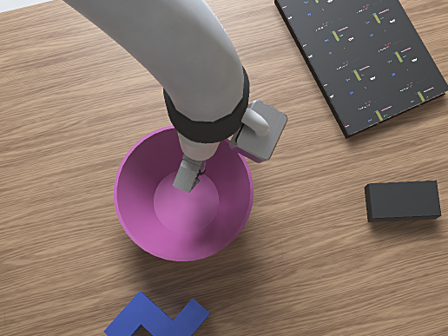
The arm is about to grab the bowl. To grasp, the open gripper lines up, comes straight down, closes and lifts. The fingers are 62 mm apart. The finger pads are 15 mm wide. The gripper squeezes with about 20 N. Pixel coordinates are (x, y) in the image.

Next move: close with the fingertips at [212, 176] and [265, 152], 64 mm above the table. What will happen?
The fingers miss it, and close on air.
